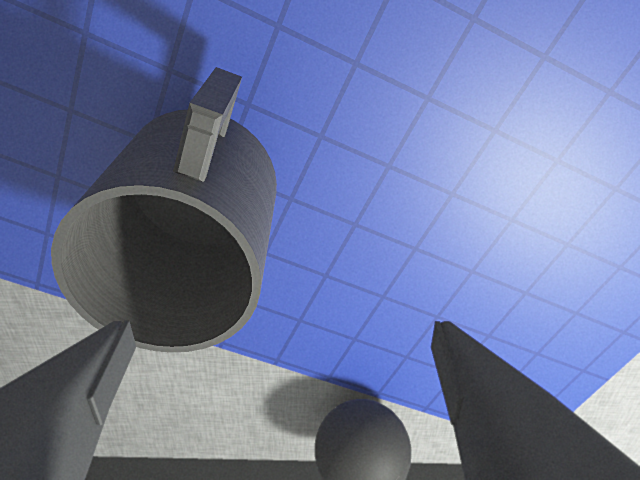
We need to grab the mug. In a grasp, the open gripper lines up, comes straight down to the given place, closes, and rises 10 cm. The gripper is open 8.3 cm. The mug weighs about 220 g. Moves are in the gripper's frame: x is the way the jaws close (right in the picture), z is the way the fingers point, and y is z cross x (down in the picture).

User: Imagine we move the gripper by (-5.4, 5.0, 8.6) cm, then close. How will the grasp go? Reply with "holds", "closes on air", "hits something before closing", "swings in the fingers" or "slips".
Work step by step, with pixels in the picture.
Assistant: Open fingertips: (99, 287) and (272, 287)
Their height above the table: 5.6 cm
Way in: clear.
The fingers overlap it by 3.0 cm from their tips.
Width at the pads: 6.8 cm
Once gripped, the pads press on it about 20° from head-on.
Weight: about 220 g
Center of mass: (189, 206), 3.4 cm horizontally from the middle of where it's gripped
The pads can hold that.
Answer: holds

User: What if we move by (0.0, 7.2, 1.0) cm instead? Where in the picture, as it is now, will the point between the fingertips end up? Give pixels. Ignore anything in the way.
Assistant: (291, 458)

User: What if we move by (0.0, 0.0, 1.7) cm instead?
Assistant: (286, 294)

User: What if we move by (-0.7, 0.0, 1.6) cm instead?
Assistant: (261, 297)

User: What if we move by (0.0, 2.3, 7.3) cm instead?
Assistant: (295, 254)

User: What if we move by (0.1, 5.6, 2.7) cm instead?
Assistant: (296, 394)
